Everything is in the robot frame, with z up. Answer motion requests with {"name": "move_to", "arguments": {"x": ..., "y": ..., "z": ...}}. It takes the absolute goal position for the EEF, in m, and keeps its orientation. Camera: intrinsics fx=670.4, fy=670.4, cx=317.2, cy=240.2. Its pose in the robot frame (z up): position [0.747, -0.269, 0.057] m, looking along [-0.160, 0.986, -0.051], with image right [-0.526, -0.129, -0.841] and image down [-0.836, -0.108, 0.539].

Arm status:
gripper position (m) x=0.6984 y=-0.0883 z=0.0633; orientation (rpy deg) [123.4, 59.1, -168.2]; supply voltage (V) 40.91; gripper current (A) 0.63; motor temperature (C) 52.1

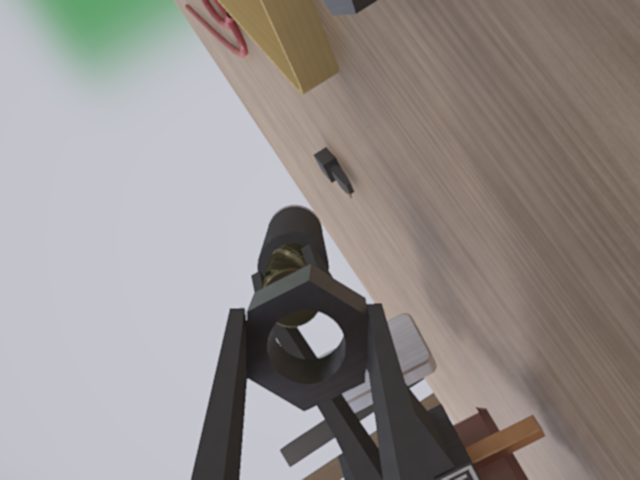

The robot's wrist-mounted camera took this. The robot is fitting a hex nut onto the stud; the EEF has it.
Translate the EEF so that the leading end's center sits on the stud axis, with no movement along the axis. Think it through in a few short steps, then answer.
Now at x=0.6984 y=-0.0883 z=0.0633
Move by x=0.0056 y=0.0003 z=0.0026
x: 0.6984 + 0.0056 = 0.7040
y: -0.0883 + 0.0003 = -0.0880
z: 0.0633 + 0.0026 = 0.0659
=> {"name": "move_to", "arguments": {"x": 0.7040, "y": -0.0880, "z": 0.0659}}
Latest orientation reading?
[123.4, 59.1, -168.2]
